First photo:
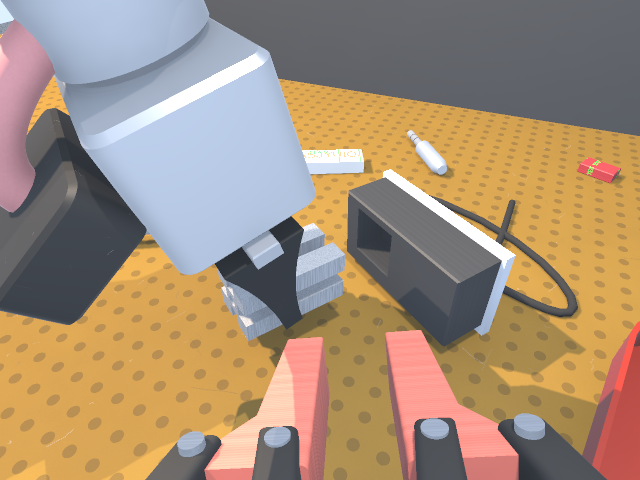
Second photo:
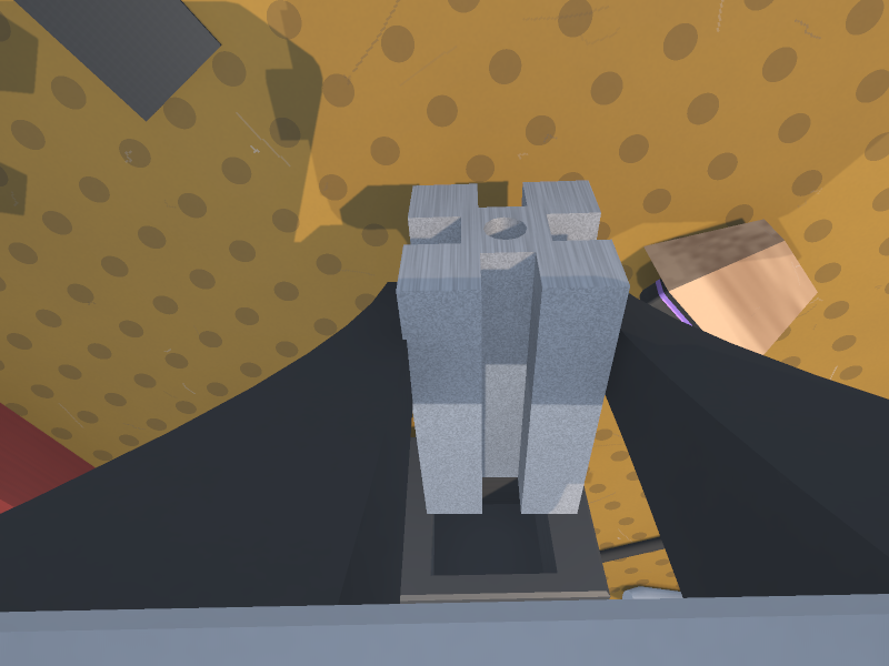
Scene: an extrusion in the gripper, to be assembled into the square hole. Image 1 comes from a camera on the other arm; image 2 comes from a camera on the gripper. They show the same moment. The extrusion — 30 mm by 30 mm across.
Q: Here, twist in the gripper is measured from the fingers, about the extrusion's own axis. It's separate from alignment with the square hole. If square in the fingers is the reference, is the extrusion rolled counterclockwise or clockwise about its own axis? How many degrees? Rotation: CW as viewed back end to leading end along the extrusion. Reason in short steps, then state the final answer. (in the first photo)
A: Across its leading end, its midline runs from (313, 243) to (344, 275)
Square in the fingers, that would run from (313, 244) to (344, 274)
So it's rolled about 2° clockwise
Answer: Clockwise, 2 degrees
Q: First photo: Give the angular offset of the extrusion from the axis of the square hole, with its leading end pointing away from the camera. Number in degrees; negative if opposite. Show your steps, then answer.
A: If it were straight, the extrusion would be seen about 67° from end-on
It's seen about 66° from end-on
Its back end leans 67 - 66 = 1° towards the camera, so its leading end points away from the camera
Answer: 1
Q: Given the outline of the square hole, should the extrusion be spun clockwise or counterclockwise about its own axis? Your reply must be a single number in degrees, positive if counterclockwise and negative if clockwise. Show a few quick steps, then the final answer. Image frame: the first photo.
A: Across its leading end, its midline runs from (313, 243) to (344, 275)
Matched to the square hole, that would run from (313, 244) to (344, 274)
So it's rolled about 2° clockwise
Answer: 2
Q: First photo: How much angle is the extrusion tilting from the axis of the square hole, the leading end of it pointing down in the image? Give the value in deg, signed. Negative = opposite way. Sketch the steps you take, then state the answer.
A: Leading end at (328, 258)
50 mm back along its center line: (244, 295)
If it were straight, that would be at (243, 295)
The difference has a component of 1.0 px down in the image
At about 2.01 px/mm, that's 1.0 / 2.01 = 0.5 mm
Its back end leans asin(0.5 / 50) = 1° that way, so its leading end points up in the image
Answer: -1
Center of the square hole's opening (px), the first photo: (372, 242)
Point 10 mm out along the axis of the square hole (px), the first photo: (358, 248)
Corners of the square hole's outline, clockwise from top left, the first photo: (358, 207), (391, 236), (387, 277), (356, 247)
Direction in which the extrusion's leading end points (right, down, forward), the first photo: [0.84, -0.35, 0.42]
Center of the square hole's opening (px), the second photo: (489, 515)
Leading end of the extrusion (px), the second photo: (497, 451)
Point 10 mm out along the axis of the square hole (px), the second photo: (490, 495)
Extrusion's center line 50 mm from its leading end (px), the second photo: (503, 264)
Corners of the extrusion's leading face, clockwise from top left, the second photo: (433, 400), (557, 399), (577, 513), (427, 514)
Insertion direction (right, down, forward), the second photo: [0.02, 0.76, 0.66]
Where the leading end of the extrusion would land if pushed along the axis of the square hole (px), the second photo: (493, 520)
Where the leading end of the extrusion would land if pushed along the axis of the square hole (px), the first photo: (372, 240)
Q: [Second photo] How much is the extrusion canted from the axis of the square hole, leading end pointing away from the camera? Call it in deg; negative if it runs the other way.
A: 1
